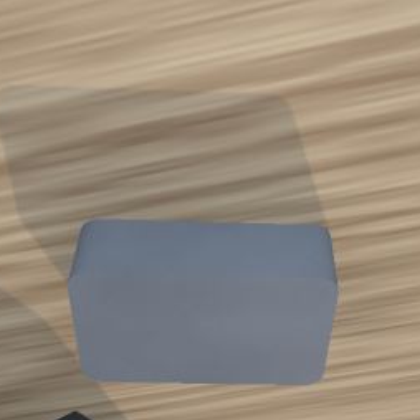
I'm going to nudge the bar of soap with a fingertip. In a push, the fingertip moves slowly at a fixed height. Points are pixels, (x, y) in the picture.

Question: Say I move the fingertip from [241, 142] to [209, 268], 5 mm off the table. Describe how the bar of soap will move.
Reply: It slides along with almost no turn.
